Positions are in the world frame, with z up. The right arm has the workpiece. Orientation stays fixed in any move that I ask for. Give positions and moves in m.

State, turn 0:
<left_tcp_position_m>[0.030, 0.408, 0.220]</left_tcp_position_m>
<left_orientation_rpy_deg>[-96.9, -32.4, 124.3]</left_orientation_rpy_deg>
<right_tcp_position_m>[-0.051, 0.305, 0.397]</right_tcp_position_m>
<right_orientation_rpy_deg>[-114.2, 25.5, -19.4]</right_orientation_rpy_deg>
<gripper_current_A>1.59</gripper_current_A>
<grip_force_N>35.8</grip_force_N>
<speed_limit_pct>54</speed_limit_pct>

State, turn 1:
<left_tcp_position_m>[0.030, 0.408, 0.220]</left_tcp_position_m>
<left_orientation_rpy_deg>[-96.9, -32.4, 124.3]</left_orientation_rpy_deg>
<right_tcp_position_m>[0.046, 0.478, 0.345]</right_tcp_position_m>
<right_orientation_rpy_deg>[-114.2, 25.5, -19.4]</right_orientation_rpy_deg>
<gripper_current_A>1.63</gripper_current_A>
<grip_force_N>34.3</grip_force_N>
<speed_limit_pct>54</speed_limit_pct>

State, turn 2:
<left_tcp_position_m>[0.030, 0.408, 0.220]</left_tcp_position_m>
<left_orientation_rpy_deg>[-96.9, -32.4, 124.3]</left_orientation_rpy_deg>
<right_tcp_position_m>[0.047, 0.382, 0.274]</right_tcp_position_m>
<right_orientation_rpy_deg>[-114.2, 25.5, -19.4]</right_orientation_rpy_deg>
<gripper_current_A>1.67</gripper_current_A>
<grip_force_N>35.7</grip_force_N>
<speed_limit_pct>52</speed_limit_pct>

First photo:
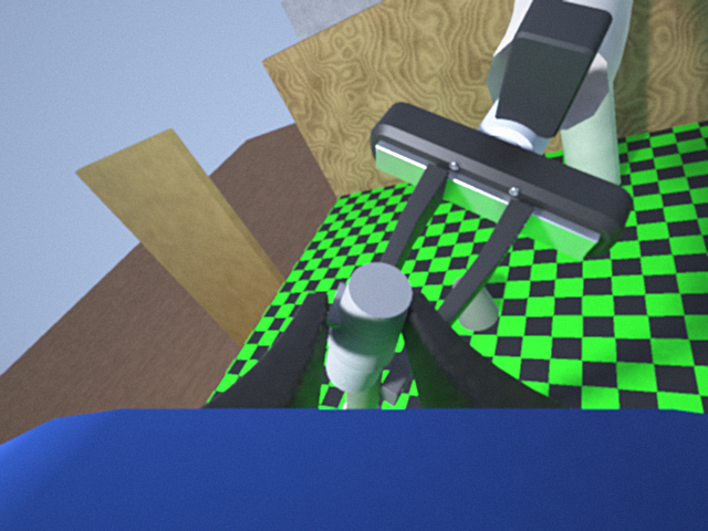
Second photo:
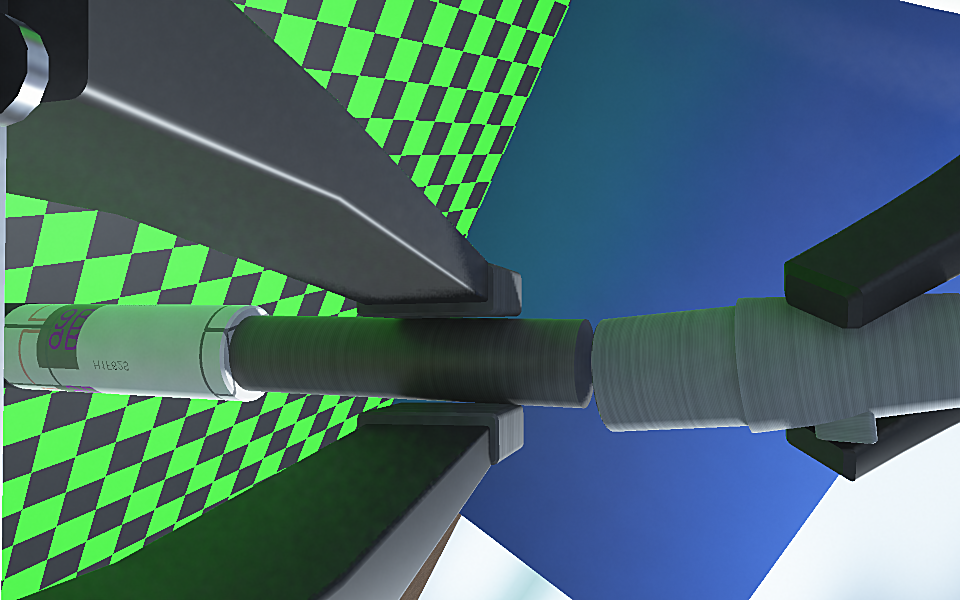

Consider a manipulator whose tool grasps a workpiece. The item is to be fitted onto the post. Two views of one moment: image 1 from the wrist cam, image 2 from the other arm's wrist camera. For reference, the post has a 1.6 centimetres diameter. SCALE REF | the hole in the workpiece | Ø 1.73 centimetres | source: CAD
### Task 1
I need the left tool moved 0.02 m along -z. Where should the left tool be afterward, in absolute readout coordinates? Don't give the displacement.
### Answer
[0.030, 0.408, 0.200]
